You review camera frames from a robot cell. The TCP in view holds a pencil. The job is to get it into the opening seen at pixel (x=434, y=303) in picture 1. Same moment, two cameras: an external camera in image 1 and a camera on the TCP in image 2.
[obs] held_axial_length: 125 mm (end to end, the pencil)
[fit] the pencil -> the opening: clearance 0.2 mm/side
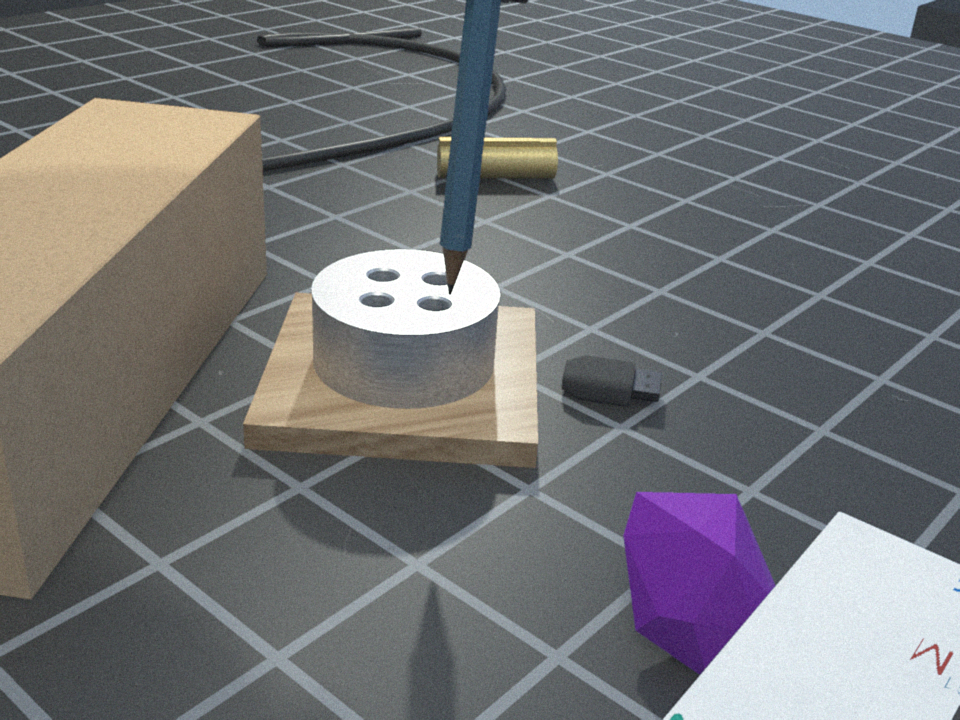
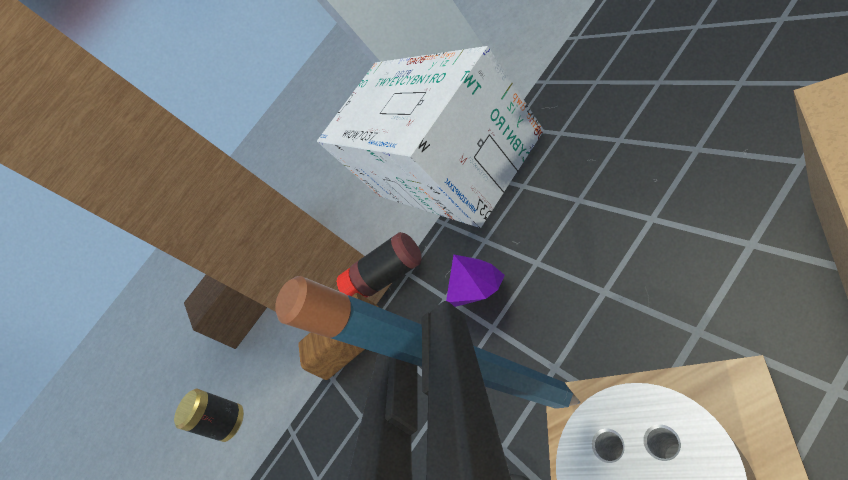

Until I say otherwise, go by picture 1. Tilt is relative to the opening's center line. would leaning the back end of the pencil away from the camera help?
no

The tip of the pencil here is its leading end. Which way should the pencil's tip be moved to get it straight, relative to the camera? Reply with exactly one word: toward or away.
away

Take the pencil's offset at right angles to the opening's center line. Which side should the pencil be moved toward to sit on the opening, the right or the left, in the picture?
left

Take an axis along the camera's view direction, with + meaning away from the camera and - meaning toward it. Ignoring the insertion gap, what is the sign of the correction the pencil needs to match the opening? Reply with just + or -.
+

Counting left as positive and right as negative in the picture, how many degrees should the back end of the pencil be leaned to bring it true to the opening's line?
4°
